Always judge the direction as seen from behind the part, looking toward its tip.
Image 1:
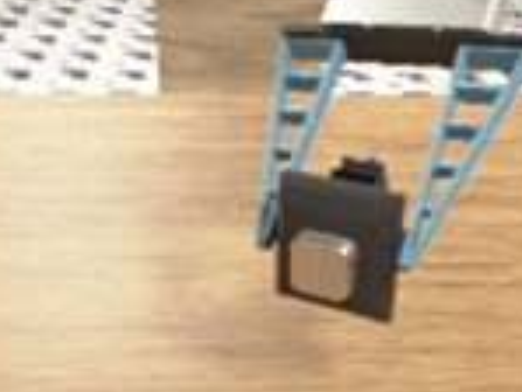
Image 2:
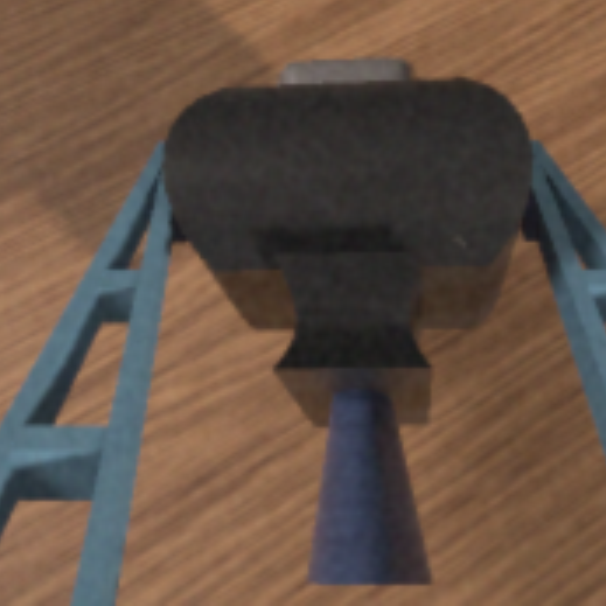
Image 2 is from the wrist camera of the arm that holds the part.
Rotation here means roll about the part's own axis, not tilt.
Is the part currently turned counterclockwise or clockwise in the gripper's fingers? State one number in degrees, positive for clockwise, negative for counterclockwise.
-6
